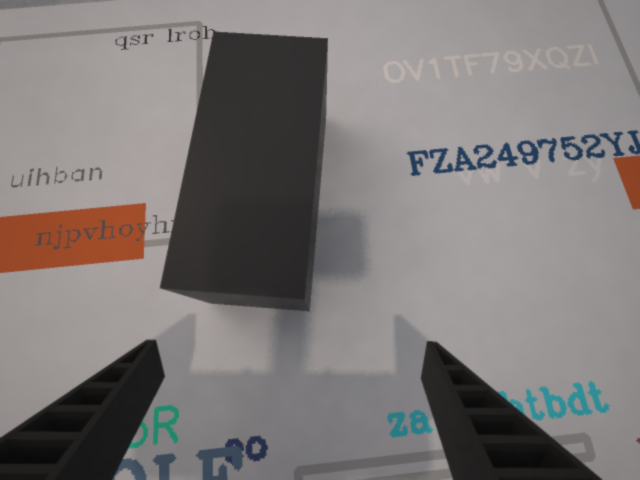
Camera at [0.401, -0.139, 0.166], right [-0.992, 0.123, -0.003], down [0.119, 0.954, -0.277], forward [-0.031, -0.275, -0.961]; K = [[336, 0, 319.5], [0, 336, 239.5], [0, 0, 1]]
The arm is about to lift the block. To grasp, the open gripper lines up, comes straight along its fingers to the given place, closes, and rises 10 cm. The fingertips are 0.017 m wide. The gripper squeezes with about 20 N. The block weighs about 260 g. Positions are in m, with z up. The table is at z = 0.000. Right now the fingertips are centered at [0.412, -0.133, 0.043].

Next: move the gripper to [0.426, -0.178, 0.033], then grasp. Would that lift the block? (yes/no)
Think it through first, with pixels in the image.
Open fingertips: [138, 245] and [361, 246]
Their height above the table: 0.033 m
Way in: clear.
The fingers overlap it by 0.030 m from their tips.
Width at the pads: 0.050 m
Once gripped, the pads press on it head-on.
Weight: about 260 g
Center of mass: [264, 180]
The pads can hold that.
Answer: yes

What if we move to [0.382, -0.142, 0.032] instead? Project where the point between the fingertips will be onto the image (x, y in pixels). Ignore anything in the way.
[368, 320]

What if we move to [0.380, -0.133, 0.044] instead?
[384, 347]
